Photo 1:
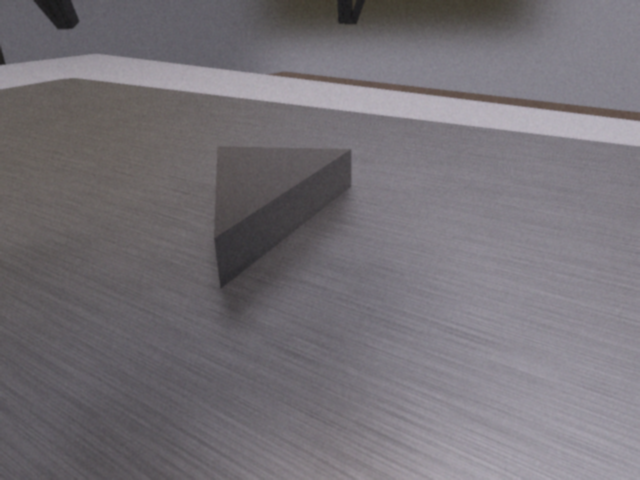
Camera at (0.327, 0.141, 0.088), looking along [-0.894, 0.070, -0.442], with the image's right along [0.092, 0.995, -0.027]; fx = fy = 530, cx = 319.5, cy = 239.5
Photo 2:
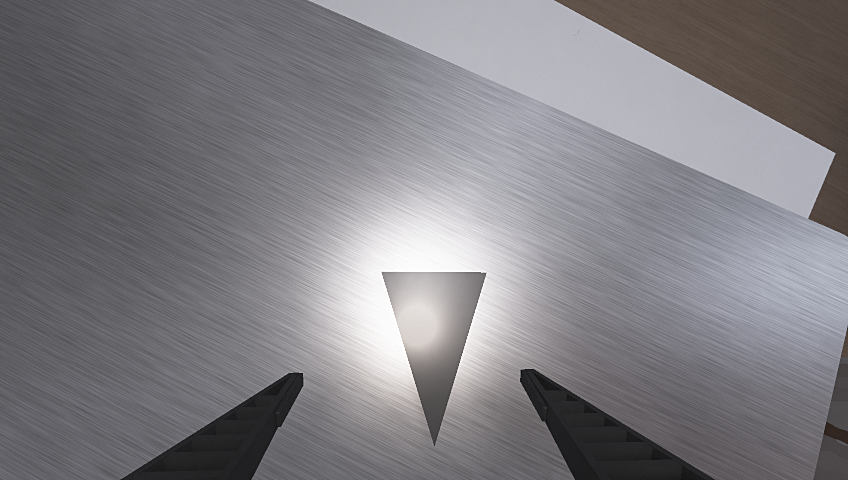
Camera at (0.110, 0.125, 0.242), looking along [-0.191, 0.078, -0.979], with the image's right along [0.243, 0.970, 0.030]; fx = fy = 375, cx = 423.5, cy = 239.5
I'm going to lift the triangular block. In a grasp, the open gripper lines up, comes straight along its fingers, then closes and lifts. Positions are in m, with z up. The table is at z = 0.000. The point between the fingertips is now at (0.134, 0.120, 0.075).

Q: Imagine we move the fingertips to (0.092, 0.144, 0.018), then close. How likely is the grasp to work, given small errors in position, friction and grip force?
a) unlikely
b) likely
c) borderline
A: c

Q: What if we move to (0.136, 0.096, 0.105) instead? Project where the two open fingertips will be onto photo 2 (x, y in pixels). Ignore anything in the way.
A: (209, 417) and (480, 412)

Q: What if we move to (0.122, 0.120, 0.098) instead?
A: (280, 355) and (527, 351)
